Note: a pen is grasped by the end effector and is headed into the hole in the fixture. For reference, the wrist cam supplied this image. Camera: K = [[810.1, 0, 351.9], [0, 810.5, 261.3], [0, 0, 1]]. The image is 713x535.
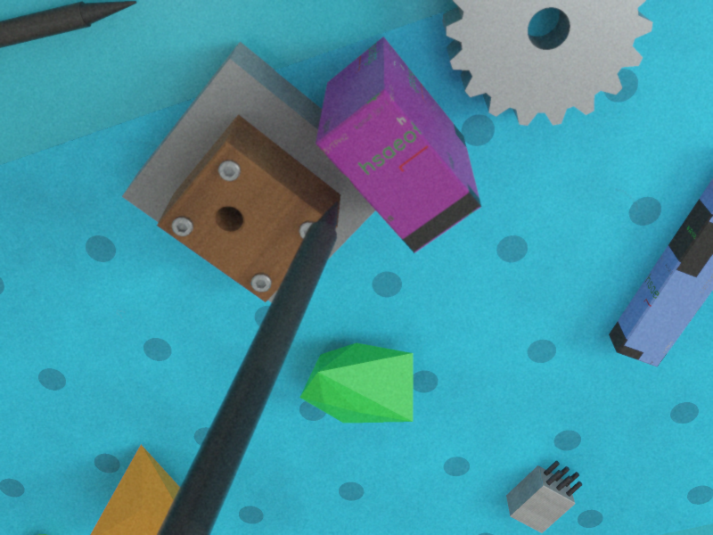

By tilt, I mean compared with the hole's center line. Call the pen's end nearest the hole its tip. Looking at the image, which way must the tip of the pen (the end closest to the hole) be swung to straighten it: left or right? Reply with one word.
left
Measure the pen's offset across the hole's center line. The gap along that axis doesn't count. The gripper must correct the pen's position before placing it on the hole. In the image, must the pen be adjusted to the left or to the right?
To the left
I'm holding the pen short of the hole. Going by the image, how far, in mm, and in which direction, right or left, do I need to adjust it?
27 mm, left
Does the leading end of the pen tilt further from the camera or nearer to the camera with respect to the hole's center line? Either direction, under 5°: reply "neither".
nearer
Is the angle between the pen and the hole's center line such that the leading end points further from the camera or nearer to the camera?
nearer
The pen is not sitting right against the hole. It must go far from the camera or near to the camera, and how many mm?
Far from the camera, by 20 mm.
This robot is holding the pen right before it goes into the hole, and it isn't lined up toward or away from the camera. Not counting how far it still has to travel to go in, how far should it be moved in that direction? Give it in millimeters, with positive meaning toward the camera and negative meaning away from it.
-20 mm
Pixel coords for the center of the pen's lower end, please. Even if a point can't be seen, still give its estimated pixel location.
(336, 202)
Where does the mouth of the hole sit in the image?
(228, 219)
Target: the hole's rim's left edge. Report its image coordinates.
(215, 216)
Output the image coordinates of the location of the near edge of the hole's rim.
(231, 207)
